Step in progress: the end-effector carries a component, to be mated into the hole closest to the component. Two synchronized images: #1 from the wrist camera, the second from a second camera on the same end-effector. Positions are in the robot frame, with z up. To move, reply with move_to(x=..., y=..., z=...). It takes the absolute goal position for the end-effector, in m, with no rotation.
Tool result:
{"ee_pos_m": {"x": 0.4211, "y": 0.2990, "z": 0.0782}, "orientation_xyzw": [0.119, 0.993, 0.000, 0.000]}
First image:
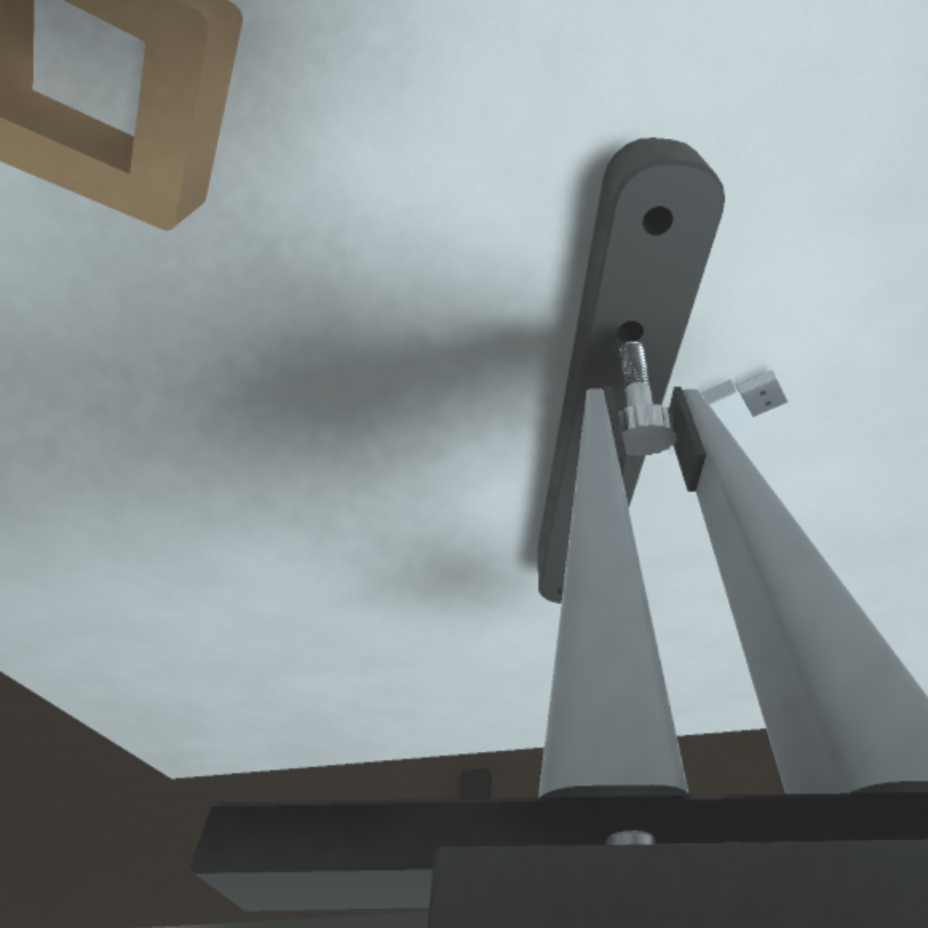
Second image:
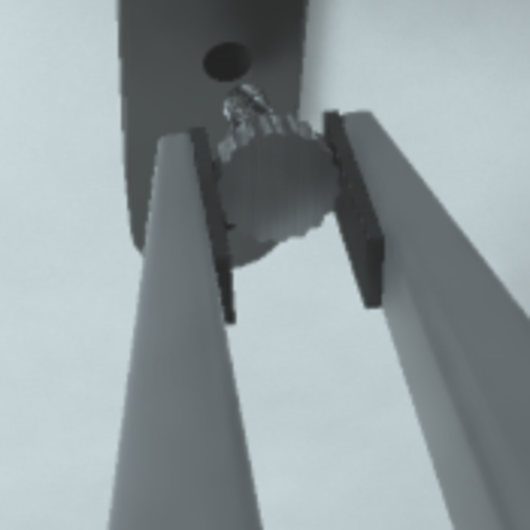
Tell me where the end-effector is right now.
{"x": 0.4211, "y": 0.2990, "z": 0.0782}

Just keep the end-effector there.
move_to(x=0.4211, y=0.2990, z=0.0782)

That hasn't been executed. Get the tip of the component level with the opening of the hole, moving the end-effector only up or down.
move_to(x=0.4211, y=0.2990, z=0.0694)

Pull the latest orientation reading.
[0.119, 0.993, 0.000, 0.000]
